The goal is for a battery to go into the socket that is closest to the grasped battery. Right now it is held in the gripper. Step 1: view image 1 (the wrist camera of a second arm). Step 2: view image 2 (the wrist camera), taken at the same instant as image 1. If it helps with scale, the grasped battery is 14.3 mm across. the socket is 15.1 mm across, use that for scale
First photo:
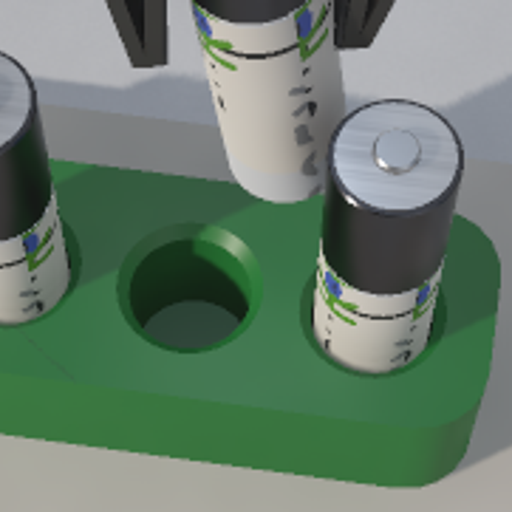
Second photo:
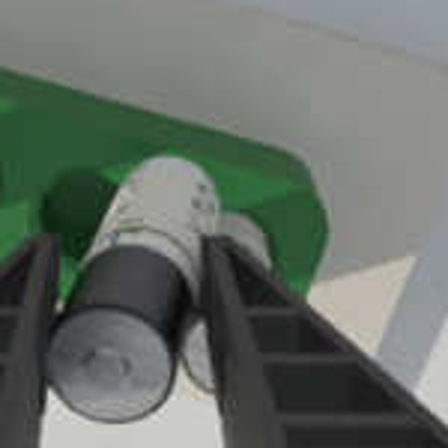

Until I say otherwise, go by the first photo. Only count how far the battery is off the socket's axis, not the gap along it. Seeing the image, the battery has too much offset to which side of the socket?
The right
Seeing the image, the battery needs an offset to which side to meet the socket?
The left
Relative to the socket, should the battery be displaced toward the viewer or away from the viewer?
Toward the viewer
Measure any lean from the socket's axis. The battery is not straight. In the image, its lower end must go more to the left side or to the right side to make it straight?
left
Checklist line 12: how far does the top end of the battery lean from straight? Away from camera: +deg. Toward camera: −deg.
-2°
